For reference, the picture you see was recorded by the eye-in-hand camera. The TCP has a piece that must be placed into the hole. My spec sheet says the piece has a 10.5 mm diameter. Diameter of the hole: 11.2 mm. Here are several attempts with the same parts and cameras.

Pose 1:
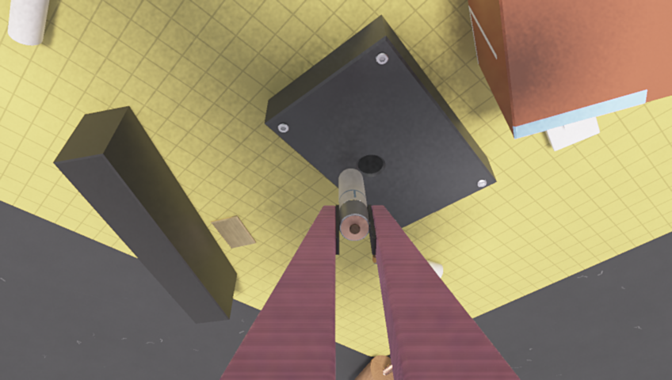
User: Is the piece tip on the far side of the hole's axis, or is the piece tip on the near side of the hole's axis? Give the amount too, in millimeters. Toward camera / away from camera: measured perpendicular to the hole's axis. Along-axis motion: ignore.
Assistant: 2 mm to the far side
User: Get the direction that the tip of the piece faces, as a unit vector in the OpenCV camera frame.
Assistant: [0.00, -0.40, 0.92]
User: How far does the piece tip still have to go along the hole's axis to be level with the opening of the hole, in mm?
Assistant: 6 mm

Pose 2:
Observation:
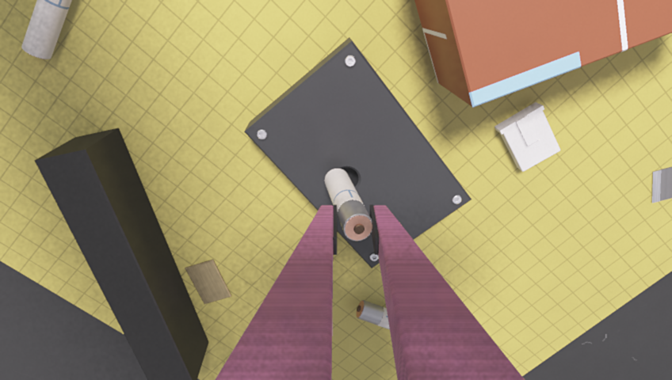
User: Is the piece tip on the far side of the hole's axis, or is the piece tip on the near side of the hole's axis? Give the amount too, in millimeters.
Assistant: 4 mm to the near side
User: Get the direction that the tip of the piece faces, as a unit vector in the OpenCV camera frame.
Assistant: [-0.17, -0.40, 0.90]
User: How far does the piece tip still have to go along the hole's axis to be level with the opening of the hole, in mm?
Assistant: 7 mm

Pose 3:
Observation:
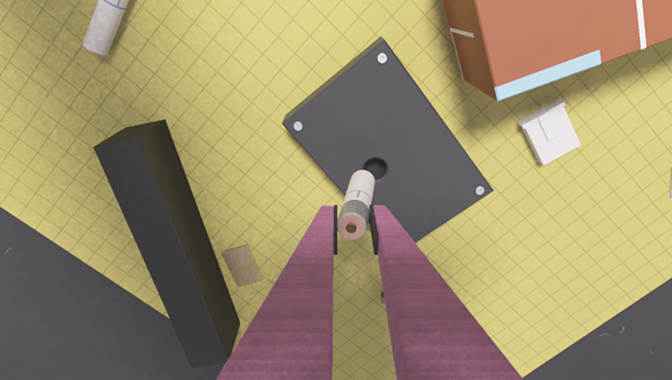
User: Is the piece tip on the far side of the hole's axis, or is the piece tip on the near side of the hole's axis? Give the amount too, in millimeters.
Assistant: 4 mm to the near side
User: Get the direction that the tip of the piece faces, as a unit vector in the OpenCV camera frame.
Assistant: [0.14, -0.37, 0.92]
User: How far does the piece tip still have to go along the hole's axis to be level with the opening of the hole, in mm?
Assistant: 21 mm

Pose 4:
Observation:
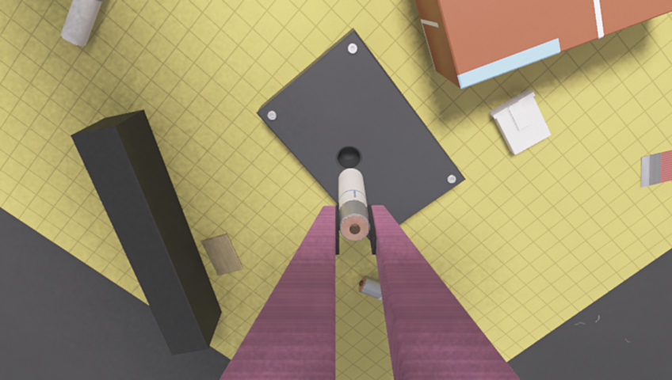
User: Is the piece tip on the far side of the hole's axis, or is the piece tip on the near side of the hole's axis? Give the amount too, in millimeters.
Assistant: 0 mm
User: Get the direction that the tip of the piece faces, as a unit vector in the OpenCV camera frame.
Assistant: [0.00, -0.40, 0.92]
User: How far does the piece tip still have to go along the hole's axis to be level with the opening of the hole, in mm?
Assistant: 27 mm

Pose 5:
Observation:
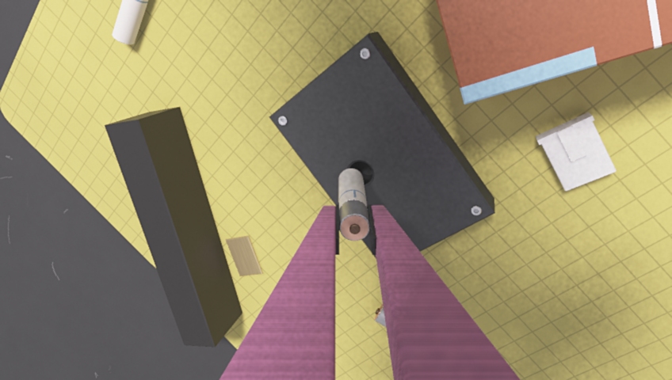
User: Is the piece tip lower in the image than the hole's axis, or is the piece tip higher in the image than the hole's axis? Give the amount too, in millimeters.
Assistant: 0 mm
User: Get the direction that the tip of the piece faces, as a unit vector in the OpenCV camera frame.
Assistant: [0.00, -0.40, 0.92]
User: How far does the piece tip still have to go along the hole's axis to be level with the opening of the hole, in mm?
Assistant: 8 mm

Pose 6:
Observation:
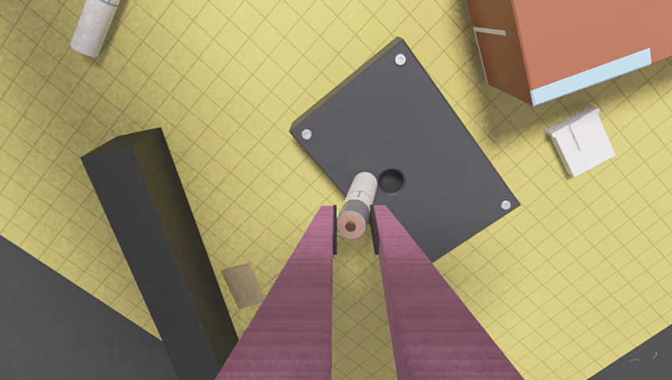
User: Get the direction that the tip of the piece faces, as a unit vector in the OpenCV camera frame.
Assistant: [0.17, -0.34, 0.92]
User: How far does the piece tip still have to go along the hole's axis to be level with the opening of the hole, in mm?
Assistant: 1 mm

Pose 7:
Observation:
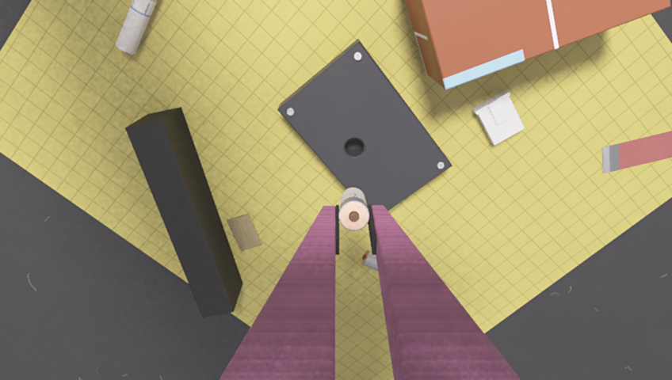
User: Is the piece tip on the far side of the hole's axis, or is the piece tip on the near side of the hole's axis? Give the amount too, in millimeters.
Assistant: 0 mm
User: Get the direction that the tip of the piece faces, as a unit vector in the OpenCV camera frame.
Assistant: [0.03, -0.11, 0.99]
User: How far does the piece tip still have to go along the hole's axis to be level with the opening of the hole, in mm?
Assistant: 70 mm
